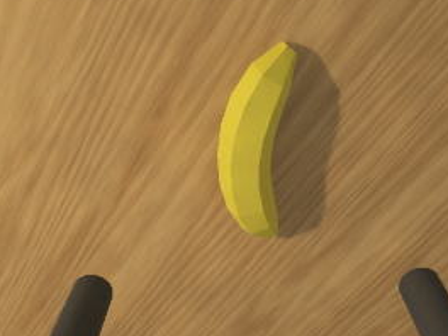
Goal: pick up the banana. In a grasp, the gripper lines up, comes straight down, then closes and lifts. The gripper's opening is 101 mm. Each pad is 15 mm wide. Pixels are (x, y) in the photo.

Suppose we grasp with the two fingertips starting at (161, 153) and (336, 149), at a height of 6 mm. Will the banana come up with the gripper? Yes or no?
Yes
